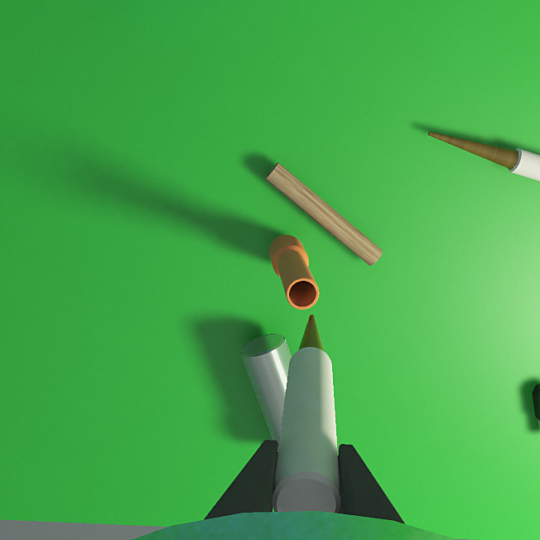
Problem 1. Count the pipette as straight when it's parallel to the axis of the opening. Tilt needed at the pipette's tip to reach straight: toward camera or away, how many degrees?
Toward, 5°
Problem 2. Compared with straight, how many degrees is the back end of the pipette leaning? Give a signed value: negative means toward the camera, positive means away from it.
-5°
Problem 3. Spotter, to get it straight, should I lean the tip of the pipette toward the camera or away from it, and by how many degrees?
Toward the camera, 5°
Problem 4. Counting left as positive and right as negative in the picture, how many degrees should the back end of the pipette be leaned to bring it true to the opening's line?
-7°
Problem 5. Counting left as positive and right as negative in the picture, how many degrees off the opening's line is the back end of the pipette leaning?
7°
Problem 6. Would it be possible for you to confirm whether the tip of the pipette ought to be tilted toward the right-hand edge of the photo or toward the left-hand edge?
It ought to be tilted toward the left-hand edge.
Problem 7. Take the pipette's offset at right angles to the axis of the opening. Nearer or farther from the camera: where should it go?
nearer
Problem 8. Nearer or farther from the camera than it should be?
farther
